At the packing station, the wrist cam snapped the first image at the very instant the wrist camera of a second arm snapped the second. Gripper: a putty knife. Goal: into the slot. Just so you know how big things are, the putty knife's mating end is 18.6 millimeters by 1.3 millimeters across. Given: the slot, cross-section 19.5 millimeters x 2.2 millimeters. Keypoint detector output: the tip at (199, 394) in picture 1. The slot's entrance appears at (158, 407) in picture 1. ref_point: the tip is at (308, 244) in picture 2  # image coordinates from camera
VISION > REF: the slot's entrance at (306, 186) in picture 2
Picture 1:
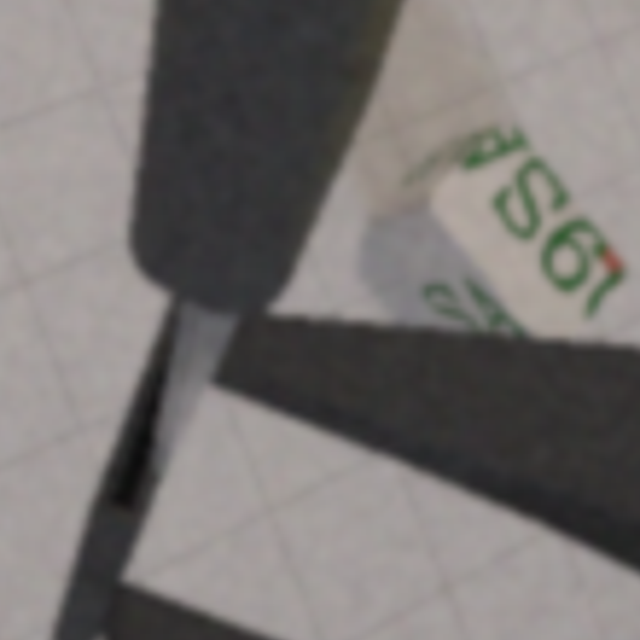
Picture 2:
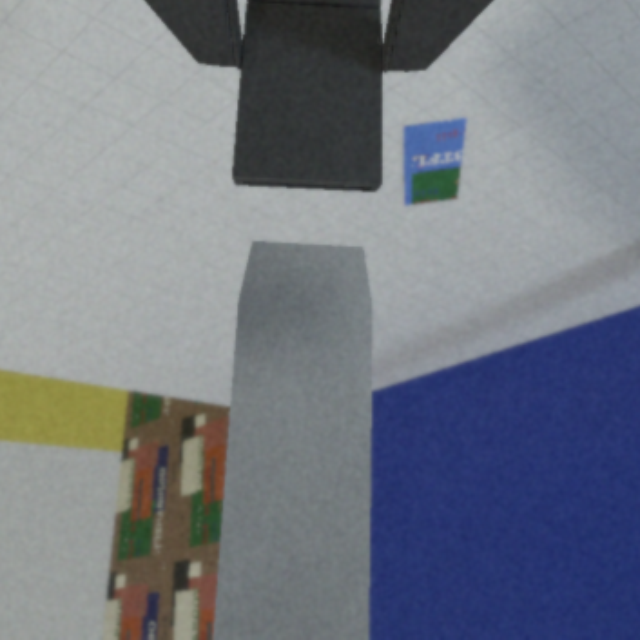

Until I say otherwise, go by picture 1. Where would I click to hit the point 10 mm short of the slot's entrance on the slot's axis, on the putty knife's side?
(170, 374)

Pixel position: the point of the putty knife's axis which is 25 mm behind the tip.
(223, 290)

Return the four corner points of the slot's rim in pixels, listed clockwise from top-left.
(183, 307), (205, 316), (132, 513), (108, 504)

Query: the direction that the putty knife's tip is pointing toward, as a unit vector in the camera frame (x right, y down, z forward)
[-0.11, 0.51, 0.85]

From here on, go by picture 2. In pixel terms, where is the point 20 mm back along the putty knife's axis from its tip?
(301, 399)

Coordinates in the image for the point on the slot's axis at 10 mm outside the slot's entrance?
(304, 253)

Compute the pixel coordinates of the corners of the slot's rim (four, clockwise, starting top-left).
(241, 181), (371, 187), (369, 190), (242, 184)

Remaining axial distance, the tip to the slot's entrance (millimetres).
9.0 mm

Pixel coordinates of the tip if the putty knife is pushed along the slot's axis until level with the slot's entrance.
(310, 181)

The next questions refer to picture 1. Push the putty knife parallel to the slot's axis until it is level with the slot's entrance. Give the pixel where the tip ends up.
(187, 423)

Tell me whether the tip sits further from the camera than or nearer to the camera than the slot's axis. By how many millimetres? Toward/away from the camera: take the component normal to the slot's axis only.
0.4 mm nearer

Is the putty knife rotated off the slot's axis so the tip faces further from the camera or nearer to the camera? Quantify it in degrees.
0°

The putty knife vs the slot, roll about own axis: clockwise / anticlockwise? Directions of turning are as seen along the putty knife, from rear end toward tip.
clockwise

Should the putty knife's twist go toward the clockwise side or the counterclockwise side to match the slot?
counterclockwise

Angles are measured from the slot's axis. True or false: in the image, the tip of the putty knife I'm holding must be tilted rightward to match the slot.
False

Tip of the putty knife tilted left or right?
Right

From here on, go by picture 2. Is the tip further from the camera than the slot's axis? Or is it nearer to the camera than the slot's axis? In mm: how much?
3.0 mm nearer

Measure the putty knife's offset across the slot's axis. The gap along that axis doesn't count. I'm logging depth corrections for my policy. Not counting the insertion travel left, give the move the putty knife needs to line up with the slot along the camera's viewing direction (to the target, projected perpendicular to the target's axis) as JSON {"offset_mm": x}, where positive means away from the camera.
{"offset_mm": 3.0}
